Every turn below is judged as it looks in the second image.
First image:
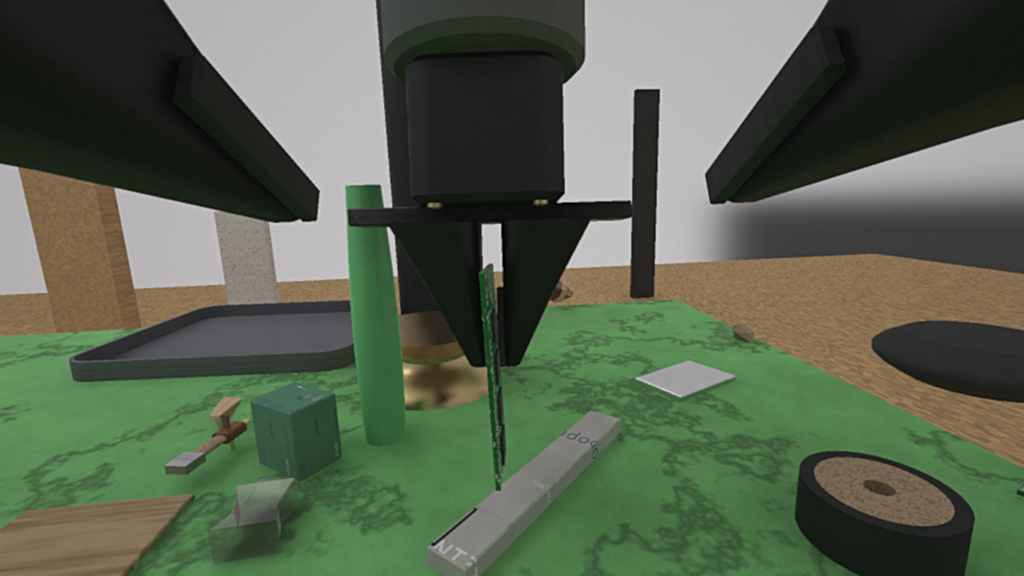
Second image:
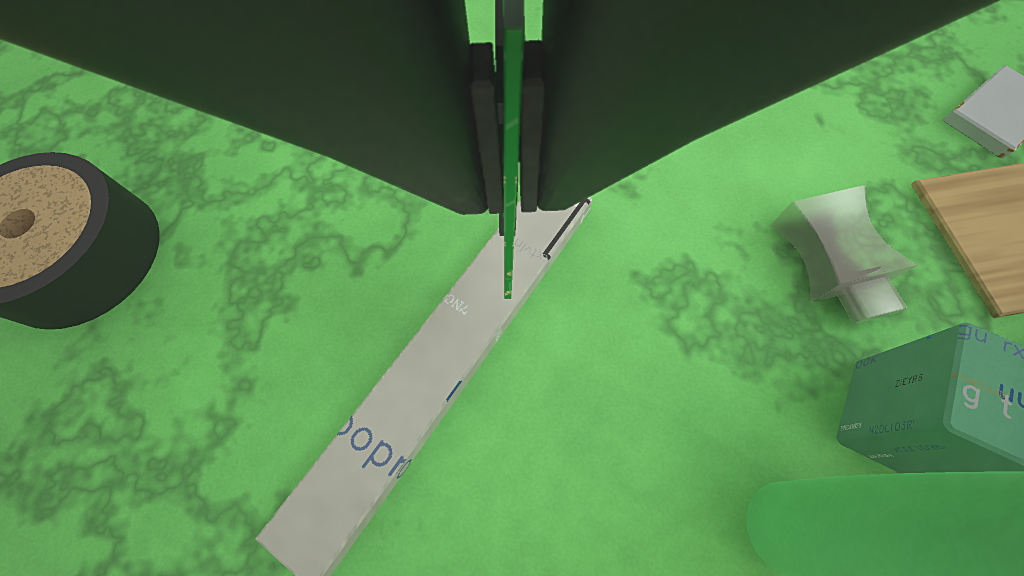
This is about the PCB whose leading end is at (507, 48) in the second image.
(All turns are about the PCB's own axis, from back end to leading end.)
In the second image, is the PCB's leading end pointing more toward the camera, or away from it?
away

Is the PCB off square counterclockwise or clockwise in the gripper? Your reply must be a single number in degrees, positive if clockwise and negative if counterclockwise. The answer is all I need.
2.2
